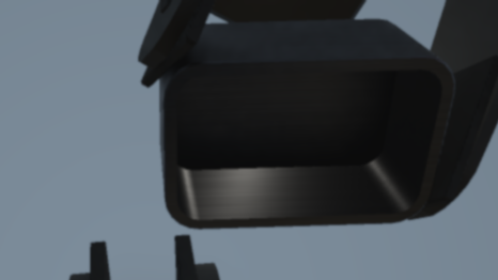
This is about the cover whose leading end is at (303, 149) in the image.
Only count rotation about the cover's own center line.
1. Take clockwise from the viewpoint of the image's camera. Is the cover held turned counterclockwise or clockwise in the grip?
counterclockwise

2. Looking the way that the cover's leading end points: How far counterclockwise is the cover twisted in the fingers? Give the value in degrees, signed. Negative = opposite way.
-31.5

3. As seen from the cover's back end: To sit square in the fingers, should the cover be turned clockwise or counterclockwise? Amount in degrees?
31.5 degrees counterclockwise

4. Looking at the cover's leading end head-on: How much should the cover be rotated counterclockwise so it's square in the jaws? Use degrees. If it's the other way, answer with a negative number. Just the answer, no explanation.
-31.5

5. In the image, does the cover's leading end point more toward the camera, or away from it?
toward
